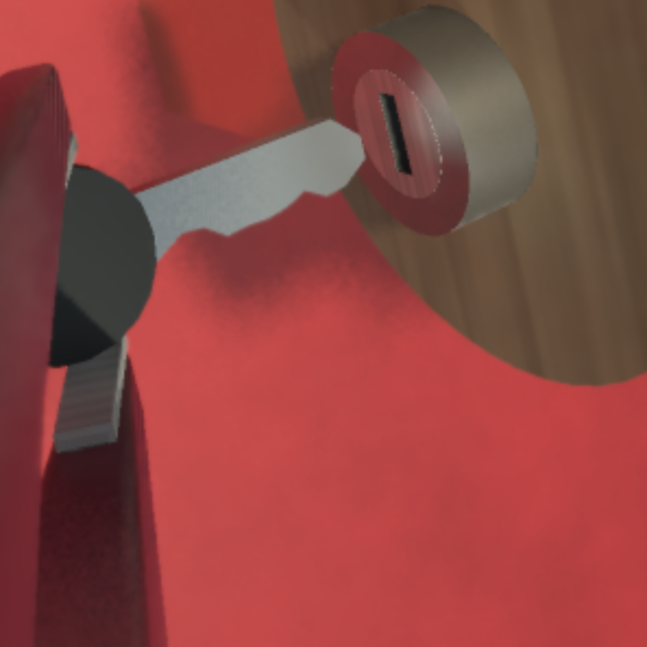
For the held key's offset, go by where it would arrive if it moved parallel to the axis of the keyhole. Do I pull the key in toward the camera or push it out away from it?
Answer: Pull it in toward the camera, 1 mm.
